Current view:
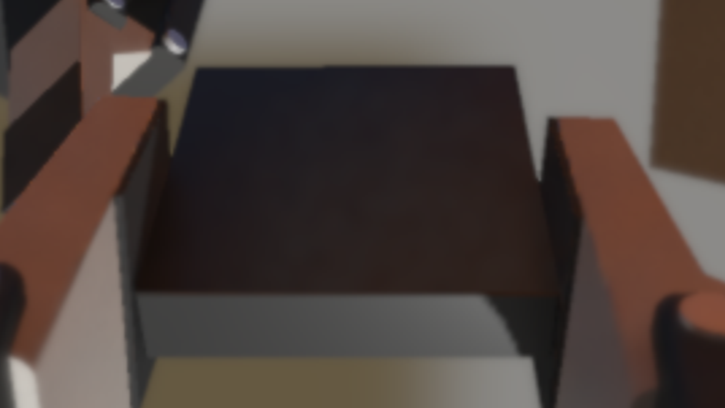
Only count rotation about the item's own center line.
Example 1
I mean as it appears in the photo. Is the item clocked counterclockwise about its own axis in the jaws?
yes
